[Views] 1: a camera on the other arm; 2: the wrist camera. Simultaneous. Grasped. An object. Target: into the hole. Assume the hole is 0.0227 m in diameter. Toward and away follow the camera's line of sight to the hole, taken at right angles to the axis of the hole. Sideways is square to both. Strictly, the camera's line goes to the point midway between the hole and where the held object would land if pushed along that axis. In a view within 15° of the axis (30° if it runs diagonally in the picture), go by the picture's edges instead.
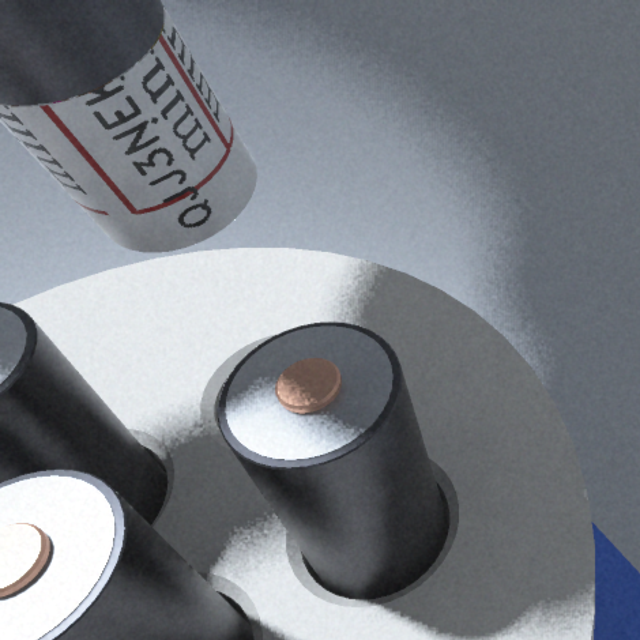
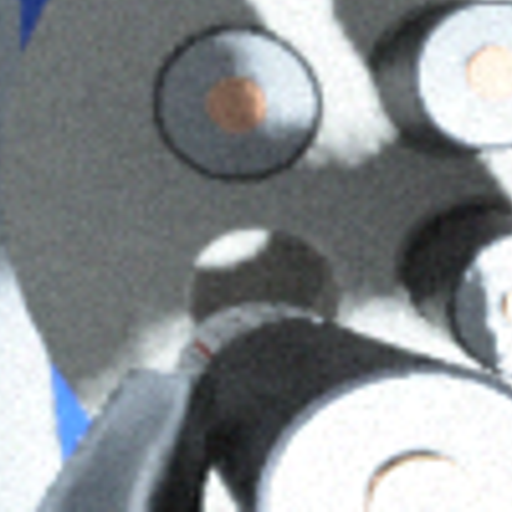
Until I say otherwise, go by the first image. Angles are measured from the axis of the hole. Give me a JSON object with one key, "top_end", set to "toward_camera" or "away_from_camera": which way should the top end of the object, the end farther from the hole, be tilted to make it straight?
{"top_end": "away_from_camera"}

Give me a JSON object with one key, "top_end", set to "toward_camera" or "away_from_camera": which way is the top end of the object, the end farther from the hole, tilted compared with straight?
{"top_end": "toward_camera"}

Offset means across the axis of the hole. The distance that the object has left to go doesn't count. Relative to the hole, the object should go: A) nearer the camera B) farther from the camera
A

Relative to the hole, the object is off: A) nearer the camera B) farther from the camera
B

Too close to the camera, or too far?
Too far.

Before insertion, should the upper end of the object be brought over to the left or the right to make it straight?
right

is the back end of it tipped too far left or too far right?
left
